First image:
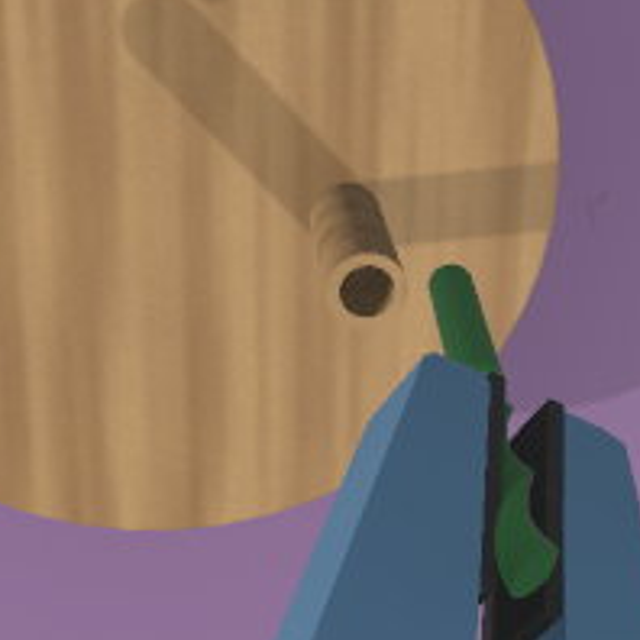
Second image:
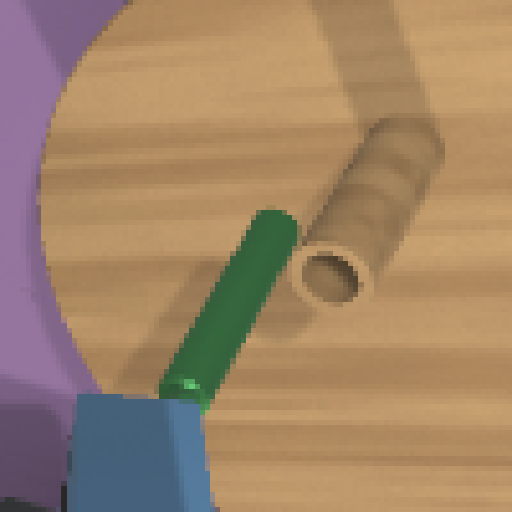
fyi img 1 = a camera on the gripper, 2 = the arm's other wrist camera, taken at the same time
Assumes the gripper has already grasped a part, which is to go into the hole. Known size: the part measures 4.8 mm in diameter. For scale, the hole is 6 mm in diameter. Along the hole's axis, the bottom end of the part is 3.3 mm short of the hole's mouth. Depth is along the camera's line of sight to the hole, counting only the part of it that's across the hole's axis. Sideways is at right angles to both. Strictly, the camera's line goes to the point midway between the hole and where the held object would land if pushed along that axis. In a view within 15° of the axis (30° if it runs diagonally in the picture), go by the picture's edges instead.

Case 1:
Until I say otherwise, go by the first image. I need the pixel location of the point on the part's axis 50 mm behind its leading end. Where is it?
[519, 525]
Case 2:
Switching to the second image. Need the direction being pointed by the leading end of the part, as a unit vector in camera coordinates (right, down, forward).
[0.38, -0.61, 0.69]
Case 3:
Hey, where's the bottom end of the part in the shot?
[277, 226]
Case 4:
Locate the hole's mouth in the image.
[330, 279]
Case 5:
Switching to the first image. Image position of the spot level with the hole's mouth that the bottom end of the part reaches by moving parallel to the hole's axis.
[445, 272]
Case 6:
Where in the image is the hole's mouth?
[367, 291]
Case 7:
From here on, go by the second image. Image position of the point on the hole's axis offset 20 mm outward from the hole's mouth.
[257, 404]
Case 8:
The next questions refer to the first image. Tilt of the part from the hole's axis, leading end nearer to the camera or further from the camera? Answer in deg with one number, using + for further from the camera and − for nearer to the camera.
0.0
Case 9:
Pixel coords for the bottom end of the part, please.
[450, 283]
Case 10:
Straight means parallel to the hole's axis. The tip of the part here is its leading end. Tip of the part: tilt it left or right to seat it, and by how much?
Left by 2.9°
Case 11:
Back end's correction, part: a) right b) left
a
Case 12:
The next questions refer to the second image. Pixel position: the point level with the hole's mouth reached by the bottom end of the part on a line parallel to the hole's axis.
[289, 207]
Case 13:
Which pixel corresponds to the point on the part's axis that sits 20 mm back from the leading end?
[204, 359]
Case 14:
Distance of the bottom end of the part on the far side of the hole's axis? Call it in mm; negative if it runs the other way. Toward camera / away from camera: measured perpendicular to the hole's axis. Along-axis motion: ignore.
-5.0
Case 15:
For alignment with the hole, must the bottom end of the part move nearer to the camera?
no
